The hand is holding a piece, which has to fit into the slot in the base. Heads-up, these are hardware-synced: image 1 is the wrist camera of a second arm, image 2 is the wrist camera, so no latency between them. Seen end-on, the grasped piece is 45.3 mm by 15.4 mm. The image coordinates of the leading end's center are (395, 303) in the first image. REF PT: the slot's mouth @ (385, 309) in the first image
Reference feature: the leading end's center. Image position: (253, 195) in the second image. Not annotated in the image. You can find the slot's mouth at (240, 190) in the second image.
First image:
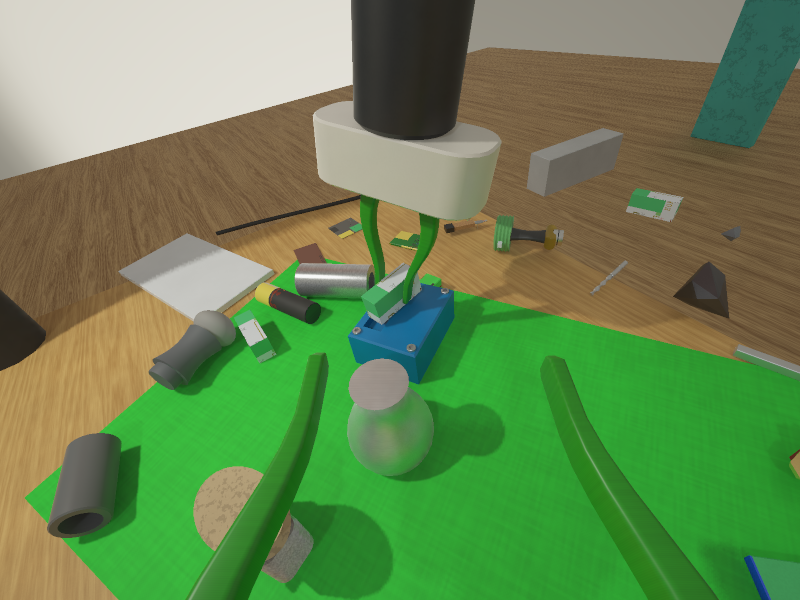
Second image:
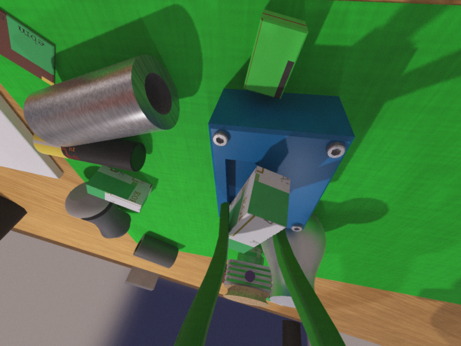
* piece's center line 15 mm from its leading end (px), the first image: (391, 289)
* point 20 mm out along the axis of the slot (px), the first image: (382, 290)
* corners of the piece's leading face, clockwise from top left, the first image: (369, 316), (408, 283), (421, 290), (381, 325)
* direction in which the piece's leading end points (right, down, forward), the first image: [0.21, 0.70, 0.68]
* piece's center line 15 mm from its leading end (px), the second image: (248, 222)
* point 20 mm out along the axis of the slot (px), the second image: (234, 222)
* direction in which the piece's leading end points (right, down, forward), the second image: [0.24, -0.77, 0.59]
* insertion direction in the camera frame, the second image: [0.18, -0.73, 0.66]
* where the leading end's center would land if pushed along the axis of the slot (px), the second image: (254, 187)
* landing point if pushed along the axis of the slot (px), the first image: (396, 308)
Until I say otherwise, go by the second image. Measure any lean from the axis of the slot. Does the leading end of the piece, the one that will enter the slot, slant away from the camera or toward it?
toward
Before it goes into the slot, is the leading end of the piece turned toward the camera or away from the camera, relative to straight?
toward
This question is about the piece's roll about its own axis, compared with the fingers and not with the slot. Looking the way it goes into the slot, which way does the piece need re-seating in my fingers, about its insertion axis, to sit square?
Counterclockwise
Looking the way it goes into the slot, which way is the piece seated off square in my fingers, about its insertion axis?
Clockwise
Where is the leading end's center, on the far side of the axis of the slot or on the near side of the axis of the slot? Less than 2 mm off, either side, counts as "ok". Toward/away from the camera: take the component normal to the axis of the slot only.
near side
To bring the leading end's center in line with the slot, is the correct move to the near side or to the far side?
far side
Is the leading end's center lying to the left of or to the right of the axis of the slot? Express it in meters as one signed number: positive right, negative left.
0.0073
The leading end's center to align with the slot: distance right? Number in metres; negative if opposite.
-0.0073
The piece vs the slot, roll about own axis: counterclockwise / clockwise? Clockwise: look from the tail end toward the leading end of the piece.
clockwise
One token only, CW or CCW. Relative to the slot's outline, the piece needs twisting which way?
CCW
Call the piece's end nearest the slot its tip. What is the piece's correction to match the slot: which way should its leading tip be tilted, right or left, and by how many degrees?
Left, 4 degrees
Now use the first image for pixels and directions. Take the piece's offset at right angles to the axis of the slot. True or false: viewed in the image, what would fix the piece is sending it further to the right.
False
